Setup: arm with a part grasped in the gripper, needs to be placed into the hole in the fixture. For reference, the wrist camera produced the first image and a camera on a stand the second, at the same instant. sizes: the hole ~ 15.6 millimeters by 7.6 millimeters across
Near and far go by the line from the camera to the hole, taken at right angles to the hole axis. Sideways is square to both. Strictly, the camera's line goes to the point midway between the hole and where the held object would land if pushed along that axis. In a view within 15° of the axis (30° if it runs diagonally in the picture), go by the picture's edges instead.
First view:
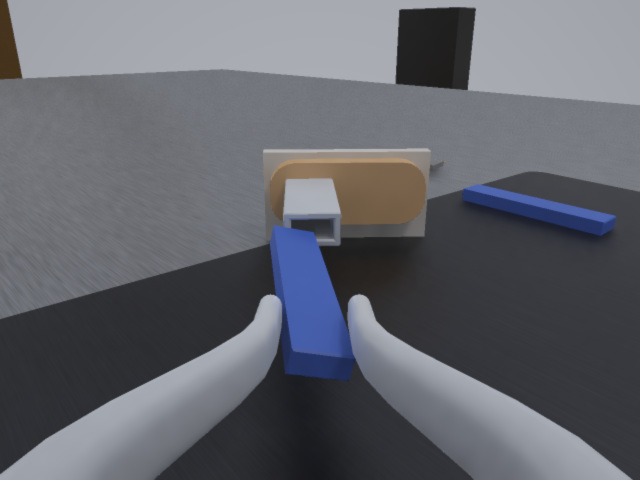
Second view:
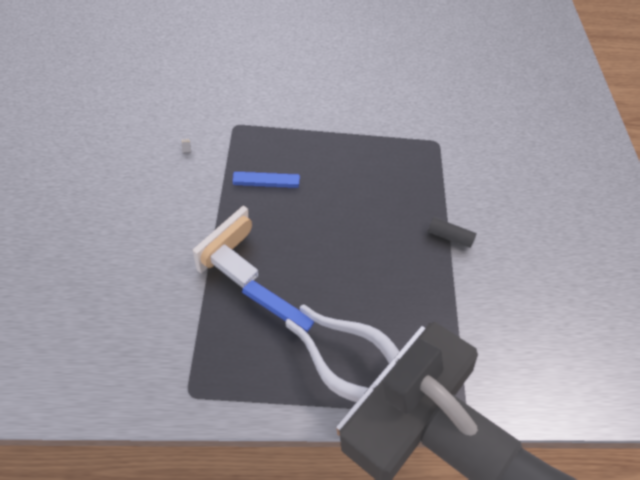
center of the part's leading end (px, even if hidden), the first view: [291, 237]
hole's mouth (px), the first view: [312, 230]
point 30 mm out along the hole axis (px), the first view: [315, 263]
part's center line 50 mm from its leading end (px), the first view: [306, 301]
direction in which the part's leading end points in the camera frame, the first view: [-0.13, -0.36, 0.92]
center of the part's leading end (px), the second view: [246, 285]
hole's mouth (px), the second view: [251, 279]
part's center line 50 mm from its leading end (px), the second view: [285, 311]
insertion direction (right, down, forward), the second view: [-0.77, -0.56, 0.29]
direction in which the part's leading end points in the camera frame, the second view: [-0.83, -0.50, 0.25]
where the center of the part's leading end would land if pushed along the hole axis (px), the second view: [246, 285]
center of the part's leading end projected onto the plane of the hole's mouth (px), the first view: [291, 236]

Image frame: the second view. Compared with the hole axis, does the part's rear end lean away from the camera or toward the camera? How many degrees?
away, 2°

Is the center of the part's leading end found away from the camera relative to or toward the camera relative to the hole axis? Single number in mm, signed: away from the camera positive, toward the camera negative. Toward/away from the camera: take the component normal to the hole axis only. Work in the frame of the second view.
-1

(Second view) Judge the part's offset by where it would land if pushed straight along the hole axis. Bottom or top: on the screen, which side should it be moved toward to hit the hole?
top

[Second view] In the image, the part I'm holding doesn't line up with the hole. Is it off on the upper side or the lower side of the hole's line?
lower

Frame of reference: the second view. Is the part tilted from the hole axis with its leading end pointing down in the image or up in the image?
down

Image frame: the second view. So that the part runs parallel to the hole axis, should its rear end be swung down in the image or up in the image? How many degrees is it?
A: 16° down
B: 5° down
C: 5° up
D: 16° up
B

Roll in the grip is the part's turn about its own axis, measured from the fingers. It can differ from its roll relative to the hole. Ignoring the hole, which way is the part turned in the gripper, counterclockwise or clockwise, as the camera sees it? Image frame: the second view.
It's turned clockwise in the gripper.

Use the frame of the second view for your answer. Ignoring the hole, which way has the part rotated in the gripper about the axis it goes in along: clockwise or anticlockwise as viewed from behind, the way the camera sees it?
clockwise

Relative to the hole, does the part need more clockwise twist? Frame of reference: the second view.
No.
